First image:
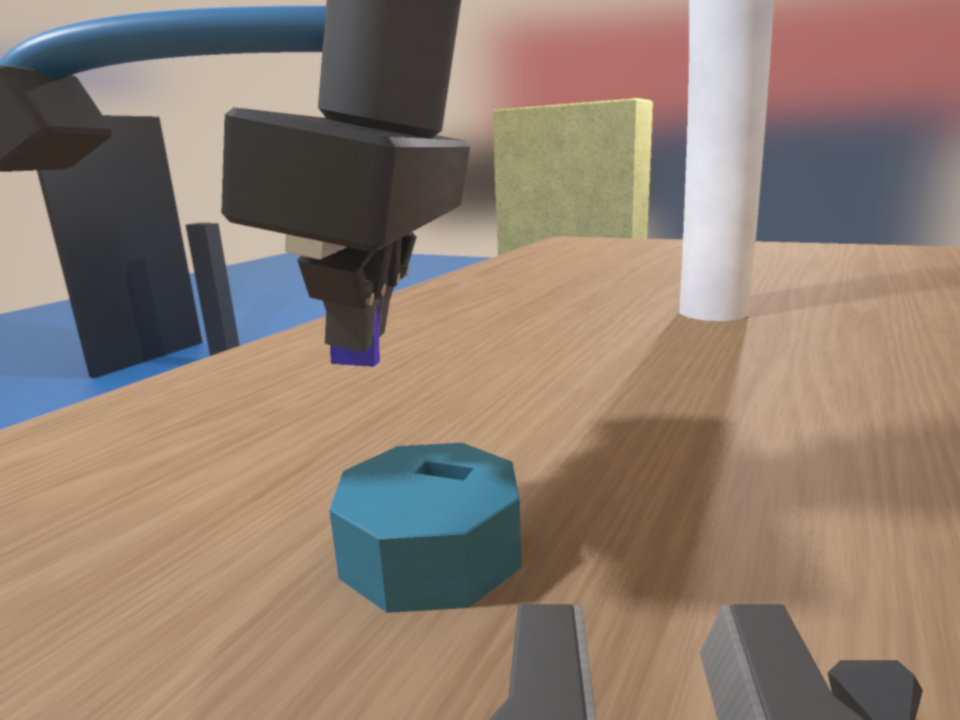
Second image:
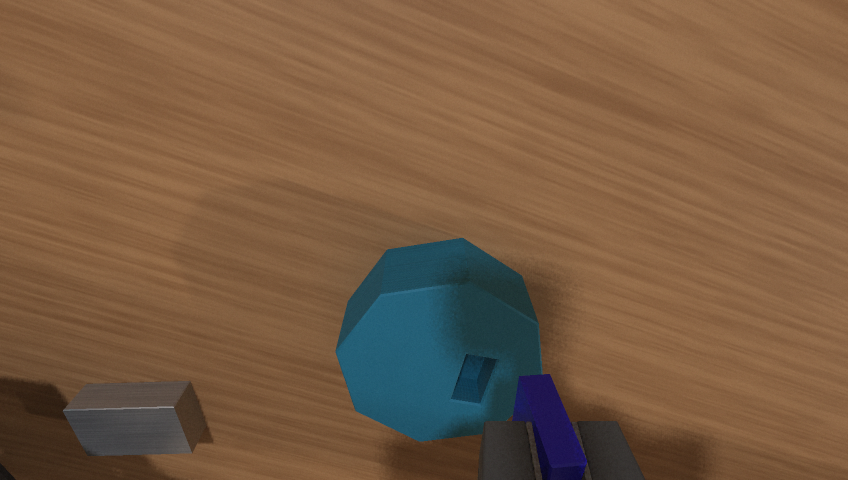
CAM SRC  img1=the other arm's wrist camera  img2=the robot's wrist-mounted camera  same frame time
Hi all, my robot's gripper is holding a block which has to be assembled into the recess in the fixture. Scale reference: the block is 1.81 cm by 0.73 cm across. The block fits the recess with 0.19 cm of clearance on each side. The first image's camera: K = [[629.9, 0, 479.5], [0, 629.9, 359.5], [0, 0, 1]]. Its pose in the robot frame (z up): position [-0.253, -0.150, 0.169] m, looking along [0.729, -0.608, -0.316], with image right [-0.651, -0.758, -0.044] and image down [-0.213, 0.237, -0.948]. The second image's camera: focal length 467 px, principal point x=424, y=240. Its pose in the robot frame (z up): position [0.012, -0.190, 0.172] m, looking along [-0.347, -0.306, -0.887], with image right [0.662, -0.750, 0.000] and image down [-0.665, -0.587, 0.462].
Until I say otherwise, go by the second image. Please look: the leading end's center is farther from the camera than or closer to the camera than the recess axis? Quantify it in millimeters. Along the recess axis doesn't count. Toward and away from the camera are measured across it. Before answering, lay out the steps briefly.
The second image: leading end at x=529, y=400, recess at x=473, y=380
The first image: leading end at x=355, y=363, recess at x=443, y=469
Let g be the gap along the axis, d the offset away from the second image's camera, and s the offset to the right in the second image
s ≈ 14.7 mm
In the second image it looks 5.8 mm out along the axis: 0.7 g + 0.71 d - 0.04 s = 5.8
In the first image it looks -32.5 mm across the axis (right is positive): 1.0 d + 0.02 s = -32.5
Solving: g = 42.4 mm, d = -32.8 mm
=> Closer, 32.8 mm
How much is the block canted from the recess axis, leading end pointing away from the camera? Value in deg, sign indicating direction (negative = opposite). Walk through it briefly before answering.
If it were straight, the block would be seen about 48° from end-on
It's seen about 53° from end-on
Its back end leans 53 - 48 = 5° farther from the camera, so its leading end points closer to the camera
=> -5
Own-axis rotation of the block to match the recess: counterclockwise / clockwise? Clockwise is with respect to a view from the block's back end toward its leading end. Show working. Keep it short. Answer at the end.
Across its leading end, its midline runs from x=516, y=401 to x=542, y=399
Matched to the recess, that would run from x=516, y=399 to x=541, y=401
So it's rolled about 13° counterclockwise
=> Clockwise
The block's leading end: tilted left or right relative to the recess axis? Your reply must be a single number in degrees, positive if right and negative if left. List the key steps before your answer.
Leading end at x=529, y=400
20 mm back along its center line: x=557, y=479
If it were straight, that would be at x=548, y=475
The difference has a component of 8.0 px right
At about 4.97 px/mm, that's 8.0 / 4.97 = 1.6 mm
Its back end leans asin(1.6 / 20) = 5° that way, so its leading end points left
=> -5
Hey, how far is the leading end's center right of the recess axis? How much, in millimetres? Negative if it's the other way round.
14.7
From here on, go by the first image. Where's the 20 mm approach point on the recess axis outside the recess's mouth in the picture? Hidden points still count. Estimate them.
x=440, y=424
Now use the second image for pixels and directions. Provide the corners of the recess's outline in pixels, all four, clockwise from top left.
x=466, y=355, x=497, y=360, x=480, y=405, x=450, y=400
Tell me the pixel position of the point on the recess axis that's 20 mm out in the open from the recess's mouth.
x=479, y=426
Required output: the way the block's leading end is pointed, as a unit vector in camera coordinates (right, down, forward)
[-0.10, -0.52, 0.85]
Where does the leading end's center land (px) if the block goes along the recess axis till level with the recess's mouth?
x=502, y=299
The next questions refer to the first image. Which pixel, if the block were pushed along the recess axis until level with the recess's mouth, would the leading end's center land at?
x=365, y=458
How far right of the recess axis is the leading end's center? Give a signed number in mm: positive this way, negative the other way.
-31.4
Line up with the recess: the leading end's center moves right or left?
Right
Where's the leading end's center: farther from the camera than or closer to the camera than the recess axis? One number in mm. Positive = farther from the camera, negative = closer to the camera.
17.6
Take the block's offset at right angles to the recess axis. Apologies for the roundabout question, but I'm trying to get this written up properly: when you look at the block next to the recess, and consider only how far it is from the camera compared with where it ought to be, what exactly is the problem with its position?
It's too far from the camera
